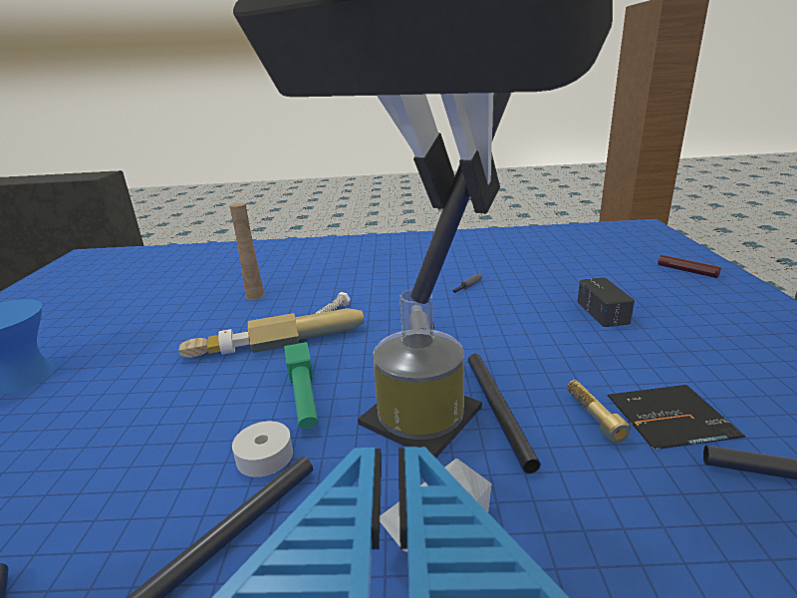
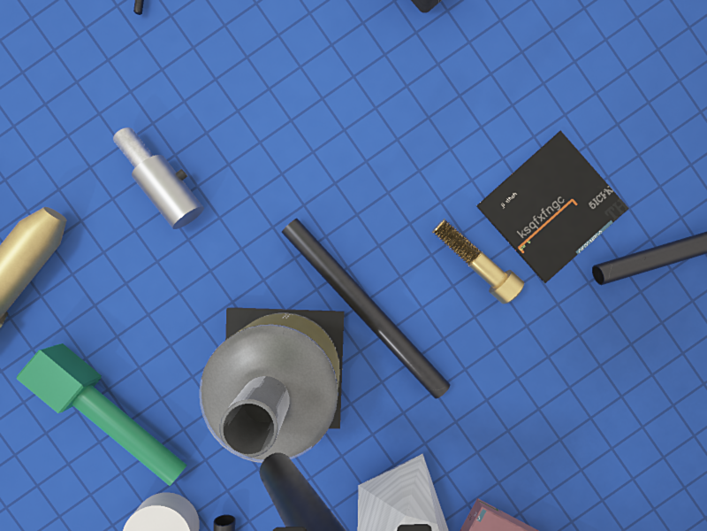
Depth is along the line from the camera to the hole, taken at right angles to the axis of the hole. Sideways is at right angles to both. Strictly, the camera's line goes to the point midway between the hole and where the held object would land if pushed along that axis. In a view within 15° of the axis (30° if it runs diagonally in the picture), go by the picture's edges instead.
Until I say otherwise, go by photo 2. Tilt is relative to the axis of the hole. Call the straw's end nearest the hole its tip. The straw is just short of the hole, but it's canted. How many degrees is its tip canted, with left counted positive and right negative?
+15.8°
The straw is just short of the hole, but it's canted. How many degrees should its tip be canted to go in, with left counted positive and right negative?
-15.8°
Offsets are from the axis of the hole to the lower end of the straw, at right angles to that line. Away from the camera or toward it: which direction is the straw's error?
Away from the camera.
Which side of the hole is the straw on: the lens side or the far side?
the far side
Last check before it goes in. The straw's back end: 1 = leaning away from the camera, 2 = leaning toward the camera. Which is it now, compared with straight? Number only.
2
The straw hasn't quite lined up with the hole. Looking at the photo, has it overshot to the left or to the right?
It has overshot to the right.
